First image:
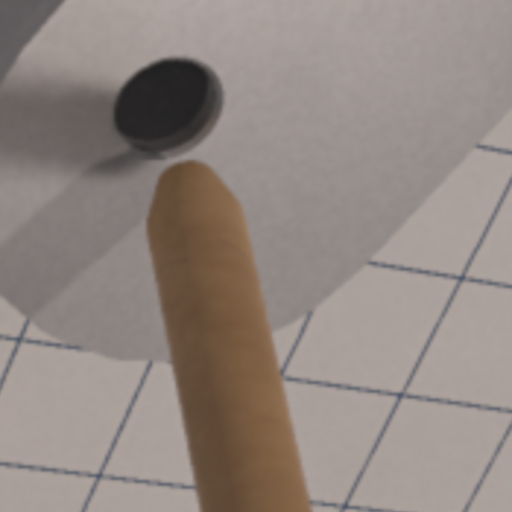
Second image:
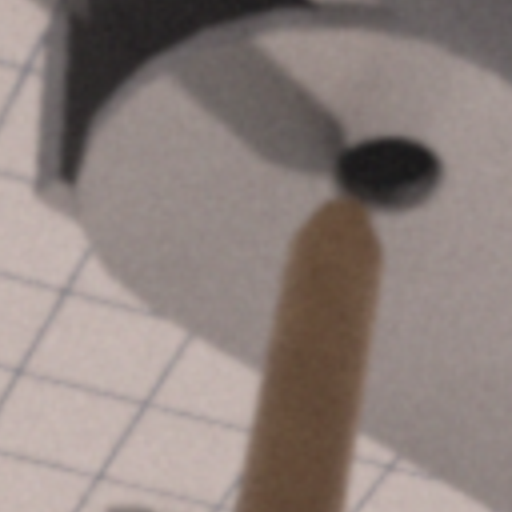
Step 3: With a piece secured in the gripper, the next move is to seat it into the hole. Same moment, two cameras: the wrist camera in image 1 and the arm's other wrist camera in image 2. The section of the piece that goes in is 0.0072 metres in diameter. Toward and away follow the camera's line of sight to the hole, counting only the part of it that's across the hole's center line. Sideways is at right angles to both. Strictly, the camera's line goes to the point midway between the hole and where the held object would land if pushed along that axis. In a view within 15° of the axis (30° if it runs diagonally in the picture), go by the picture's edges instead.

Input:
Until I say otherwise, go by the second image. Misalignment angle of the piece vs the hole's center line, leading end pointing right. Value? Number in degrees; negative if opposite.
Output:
7
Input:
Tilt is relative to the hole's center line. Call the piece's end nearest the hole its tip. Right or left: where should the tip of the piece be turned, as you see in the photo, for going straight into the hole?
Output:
left
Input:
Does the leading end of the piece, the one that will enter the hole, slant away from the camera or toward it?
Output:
away
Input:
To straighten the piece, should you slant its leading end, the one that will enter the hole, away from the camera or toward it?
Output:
toward
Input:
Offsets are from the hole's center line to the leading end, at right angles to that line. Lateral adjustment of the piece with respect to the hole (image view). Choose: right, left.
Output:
Right
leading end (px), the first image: (186, 183)
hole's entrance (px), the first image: (167, 109)
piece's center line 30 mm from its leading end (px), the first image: (249, 480)
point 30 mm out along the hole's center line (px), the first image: (317, 335)
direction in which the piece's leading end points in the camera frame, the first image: [-0.08, -0.71, 0.70]
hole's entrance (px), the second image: (387, 175)
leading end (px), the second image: (342, 221)
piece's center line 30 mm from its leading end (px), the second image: (293, 489)
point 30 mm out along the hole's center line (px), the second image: (404, 495)
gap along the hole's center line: 4.8 mm
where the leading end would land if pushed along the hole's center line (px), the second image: (340, 174)
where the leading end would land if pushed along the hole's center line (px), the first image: (165, 150)
